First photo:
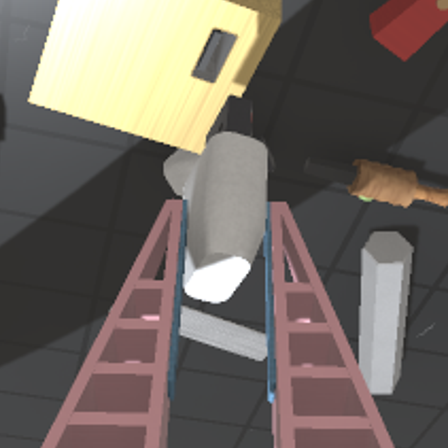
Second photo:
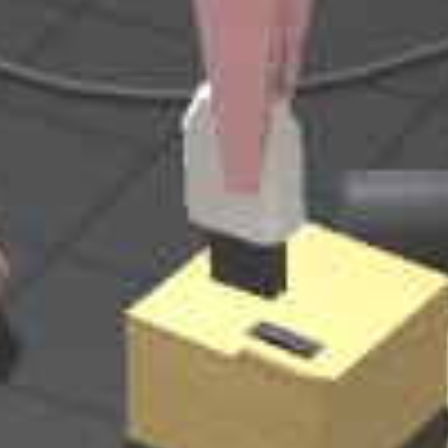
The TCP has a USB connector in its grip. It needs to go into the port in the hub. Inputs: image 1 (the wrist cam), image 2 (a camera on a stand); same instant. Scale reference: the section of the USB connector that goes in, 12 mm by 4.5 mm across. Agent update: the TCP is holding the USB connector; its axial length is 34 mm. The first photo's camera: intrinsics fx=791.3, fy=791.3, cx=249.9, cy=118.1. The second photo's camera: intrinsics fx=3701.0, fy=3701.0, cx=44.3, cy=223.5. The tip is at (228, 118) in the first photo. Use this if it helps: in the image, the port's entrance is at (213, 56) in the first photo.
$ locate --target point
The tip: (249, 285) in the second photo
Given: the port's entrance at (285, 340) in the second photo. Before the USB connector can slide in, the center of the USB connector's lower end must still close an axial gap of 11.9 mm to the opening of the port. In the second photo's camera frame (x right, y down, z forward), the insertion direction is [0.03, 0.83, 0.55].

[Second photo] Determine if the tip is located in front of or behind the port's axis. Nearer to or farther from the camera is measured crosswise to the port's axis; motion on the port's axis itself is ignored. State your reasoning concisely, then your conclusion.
The second photo: tip at (249, 285), port at (285, 340)
The first photo: tip at (228, 118), port at (213, 56)
Let g be the gap along the axis, d the offset away from the second photo's camera, and s the offset to the right in the second photo
s ≈ -5.7 mm
In the second photo it looks 8.5 mm out along the axis: 0.81 g + 0.58 d = 8.5
In the first photo it looks 3.6 mm across the axis (right is positive): -0.95 d - 0.3 s = 3.6
Solving: g = 11.9 mm, d = -2.0 mm
Final answer: in front

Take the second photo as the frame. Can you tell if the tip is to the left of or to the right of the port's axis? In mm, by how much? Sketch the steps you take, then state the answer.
Tip at (249, 285), port at (285, 340)
Gap along the axis ≈ 11.9 mm
Pushed straight in, it lands at (248, 347)
Its miss has a component of 36.1 px to the left
Scale that way ≈ 6.34 px/mm
Offset = 36.1 / 6.34 = 5.7 mm
Final answer: left, 5.7 mm

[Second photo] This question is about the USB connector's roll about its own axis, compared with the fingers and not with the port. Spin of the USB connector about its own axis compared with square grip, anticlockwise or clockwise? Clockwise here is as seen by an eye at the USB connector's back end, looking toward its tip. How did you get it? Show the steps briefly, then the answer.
Across its tip, its midline runs from (217, 274) to (280, 296)
Square in the fingers, that would run from (211, 281) to (286, 289)
So it's rolled about 21° clockwise
Final answer: clockwise

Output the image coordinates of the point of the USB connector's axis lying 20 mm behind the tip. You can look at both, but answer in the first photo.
(222, 204)

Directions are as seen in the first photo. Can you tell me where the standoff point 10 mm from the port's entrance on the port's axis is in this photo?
(211, 89)

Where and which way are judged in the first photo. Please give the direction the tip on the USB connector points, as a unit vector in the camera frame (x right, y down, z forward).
[0.03, -0.70, 0.72]

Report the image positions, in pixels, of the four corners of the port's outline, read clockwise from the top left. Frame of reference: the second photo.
(244, 334), (261, 320), (325, 345), (308, 360)

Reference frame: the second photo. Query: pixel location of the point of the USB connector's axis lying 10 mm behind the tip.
(246, 230)

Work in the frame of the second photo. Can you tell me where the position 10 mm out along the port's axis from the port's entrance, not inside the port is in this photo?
(285, 288)

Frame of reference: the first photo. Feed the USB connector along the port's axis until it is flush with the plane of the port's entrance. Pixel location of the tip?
(230, 77)

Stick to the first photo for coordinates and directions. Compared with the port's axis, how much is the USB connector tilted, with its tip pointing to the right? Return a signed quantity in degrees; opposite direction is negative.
1
